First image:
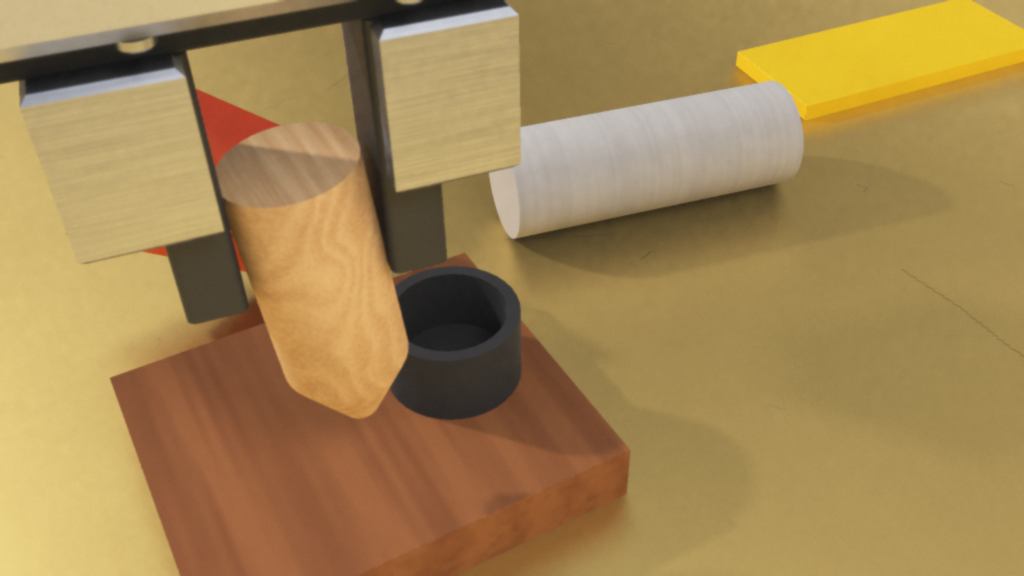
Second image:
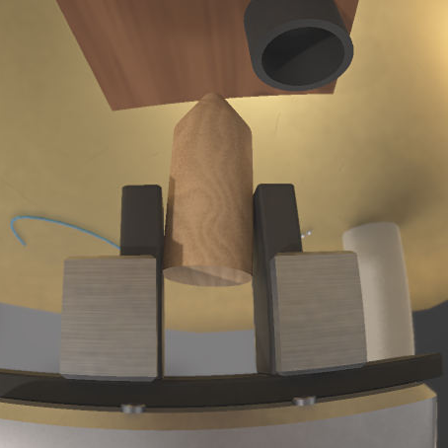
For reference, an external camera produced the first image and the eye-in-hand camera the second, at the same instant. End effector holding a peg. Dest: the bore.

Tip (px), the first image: (361, 405)
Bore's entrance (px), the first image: (449, 311)
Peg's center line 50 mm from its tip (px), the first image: (294, 186)
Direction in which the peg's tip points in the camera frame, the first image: [0.11, 0.75, 0.66]
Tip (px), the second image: (213, 99)
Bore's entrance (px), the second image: (303, 58)
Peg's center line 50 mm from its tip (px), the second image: (207, 259)
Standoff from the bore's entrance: 0.5 mm
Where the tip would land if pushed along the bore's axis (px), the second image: (213, 98)
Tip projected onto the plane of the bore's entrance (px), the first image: (361, 406)

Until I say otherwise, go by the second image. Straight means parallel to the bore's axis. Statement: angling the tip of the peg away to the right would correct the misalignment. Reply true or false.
false

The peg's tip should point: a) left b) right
a

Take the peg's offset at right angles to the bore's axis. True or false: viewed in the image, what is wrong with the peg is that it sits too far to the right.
False

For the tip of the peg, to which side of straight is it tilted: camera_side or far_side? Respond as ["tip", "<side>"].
["tip", "far_side"]

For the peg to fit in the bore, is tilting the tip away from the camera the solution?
No

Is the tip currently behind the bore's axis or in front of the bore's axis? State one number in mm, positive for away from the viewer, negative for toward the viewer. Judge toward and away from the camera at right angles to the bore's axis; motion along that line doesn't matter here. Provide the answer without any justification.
+11.8
